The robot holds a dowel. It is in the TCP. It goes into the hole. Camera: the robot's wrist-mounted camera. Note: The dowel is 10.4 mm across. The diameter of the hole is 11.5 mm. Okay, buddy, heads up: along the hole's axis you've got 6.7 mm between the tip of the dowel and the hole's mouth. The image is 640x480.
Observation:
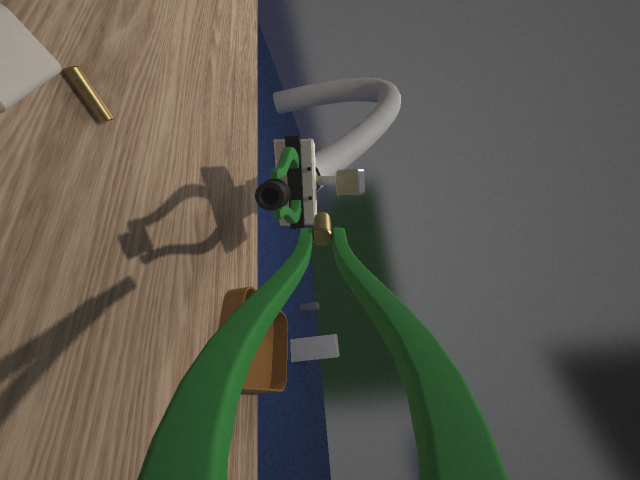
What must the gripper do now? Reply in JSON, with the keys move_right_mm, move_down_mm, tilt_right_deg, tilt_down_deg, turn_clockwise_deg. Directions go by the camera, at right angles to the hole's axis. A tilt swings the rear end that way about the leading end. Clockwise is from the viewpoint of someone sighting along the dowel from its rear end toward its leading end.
{"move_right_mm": -34.7, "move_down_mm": -13.9, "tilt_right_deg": 0, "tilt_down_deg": -4, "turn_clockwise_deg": 0}
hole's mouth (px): (269, 196)
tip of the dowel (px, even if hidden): (322, 219)
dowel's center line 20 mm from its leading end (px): (322, 228)
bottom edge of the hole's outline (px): (269, 205)
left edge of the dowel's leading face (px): (315, 219)
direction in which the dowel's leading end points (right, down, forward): [-0.02, -0.32, 0.95]
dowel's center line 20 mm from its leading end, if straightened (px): (321, 226)
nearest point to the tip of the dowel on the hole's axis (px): (267, 197)
